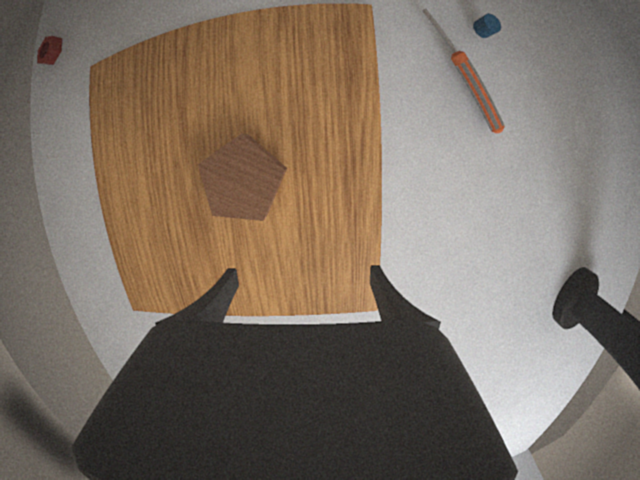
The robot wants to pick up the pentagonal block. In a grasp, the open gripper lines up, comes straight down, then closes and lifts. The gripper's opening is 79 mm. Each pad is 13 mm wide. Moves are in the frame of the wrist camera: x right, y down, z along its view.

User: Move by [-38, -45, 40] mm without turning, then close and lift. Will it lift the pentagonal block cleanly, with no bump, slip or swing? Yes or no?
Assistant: Yes

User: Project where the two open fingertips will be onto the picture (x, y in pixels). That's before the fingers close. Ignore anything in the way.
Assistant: [208, 210] and [308, 206]
